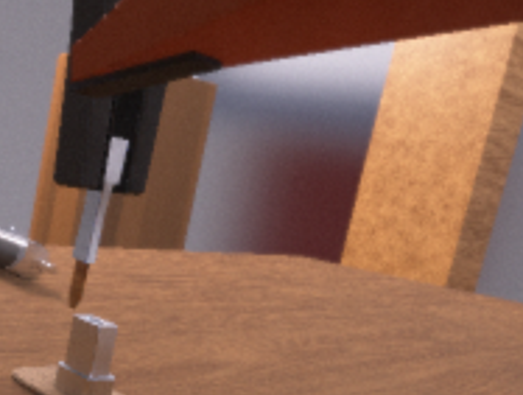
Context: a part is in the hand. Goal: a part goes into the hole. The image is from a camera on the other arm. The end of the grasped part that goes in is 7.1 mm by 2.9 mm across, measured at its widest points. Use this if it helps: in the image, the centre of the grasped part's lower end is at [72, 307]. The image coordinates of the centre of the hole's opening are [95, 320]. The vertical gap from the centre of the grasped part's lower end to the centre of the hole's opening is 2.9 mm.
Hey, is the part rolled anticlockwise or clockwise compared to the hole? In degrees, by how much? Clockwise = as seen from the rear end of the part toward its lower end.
Can't tell exactly from this view: somewhere between 21° clockwise and 33° anticlockwise. I'd look again from closer, or from another side.

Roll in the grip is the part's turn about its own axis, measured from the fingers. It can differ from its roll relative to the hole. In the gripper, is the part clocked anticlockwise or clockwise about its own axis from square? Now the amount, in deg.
Unclear from this view: probably between 30° clockwise and 25° anticlockwise. A closer look or another angle would help.
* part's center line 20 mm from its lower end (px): [87, 242]
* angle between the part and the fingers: 3°
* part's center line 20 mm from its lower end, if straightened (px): [84, 242]
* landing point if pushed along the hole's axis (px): [70, 317]
